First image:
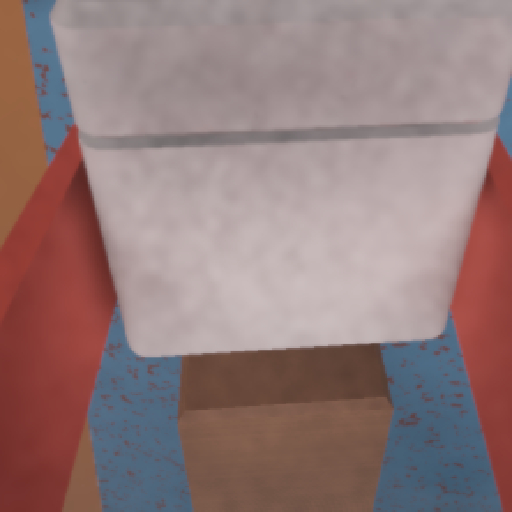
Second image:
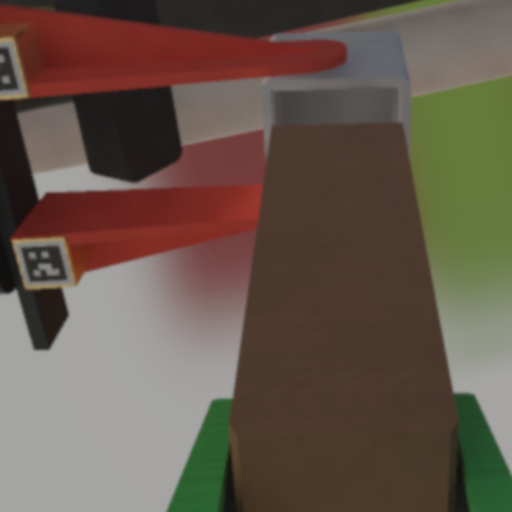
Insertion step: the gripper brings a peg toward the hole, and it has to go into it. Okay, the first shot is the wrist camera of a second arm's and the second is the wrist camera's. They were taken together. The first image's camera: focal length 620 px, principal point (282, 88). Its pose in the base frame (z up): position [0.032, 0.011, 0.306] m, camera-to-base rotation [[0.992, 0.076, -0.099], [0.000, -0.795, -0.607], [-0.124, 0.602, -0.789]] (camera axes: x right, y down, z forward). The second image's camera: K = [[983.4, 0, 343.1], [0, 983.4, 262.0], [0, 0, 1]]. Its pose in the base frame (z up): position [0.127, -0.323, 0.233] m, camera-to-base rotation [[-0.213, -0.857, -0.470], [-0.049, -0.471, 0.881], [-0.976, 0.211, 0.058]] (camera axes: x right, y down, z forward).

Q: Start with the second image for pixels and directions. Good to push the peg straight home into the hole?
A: Yes. It's lined up and straight, so push it straight in.
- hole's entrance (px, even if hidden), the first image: (279, 224)
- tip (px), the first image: (279, 315)
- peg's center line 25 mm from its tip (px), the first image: (279, 392)
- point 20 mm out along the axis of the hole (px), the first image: (279, 304)
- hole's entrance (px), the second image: (337, 149)
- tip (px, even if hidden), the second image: (338, 182)
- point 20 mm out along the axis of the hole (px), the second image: (338, 177)
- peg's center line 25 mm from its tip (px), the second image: (339, 224)
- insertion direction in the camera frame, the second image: [-0.01, -0.48, 0.88]
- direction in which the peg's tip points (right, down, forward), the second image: [-0.01, -0.48, 0.88]
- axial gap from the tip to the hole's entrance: 23.2 mm
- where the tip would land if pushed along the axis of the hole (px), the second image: (337, 149)
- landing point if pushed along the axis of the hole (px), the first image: (279, 224)
